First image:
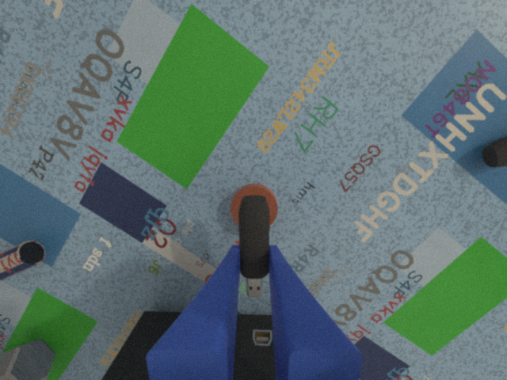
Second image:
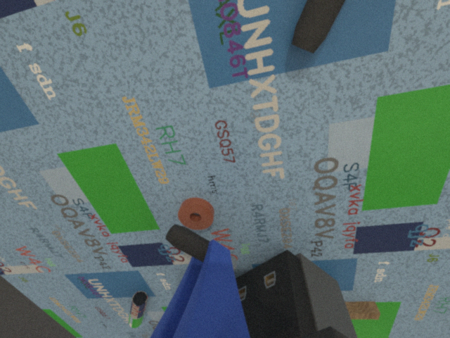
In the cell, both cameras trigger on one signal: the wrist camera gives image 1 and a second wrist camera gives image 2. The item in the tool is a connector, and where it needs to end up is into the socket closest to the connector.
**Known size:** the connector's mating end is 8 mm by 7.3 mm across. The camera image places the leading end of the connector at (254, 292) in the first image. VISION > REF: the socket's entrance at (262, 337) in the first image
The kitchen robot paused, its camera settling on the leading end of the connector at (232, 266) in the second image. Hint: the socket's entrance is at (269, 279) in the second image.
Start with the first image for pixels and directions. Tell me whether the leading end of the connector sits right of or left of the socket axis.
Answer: left
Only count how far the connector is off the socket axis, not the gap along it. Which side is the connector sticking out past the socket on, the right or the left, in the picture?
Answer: left
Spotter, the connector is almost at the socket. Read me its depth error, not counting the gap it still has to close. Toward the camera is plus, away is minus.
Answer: +4 mm
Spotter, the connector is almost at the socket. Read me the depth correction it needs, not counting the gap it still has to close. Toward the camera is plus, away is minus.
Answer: -4 mm
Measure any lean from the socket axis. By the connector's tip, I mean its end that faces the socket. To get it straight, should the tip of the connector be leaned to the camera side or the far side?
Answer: Lean it 3° to the camera side.
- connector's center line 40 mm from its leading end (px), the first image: (254, 216)
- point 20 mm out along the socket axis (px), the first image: (262, 306)
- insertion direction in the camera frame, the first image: [0.00, 0.96, 0.29]
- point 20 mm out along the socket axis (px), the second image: (249, 266)
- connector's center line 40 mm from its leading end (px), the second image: (182, 238)
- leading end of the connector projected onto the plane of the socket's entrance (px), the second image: (266, 287)
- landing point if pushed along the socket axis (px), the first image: (254, 344)
